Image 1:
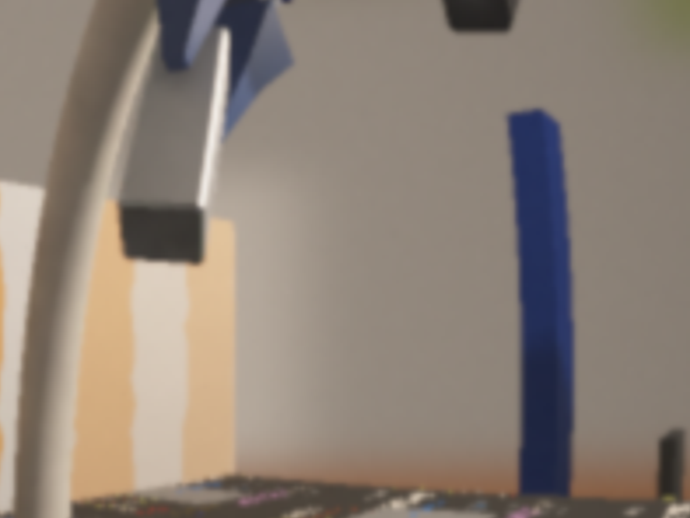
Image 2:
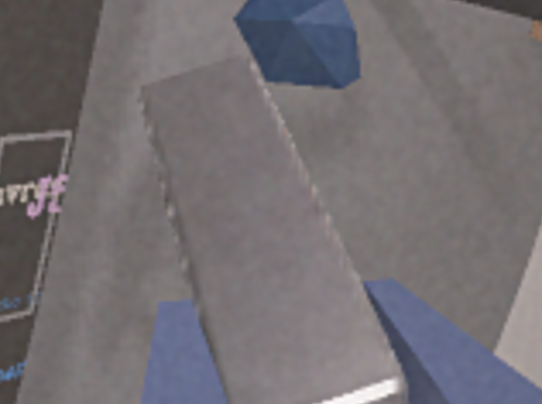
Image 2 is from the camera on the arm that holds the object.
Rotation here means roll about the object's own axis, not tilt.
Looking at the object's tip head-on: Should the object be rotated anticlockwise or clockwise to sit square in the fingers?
Anticlockwise
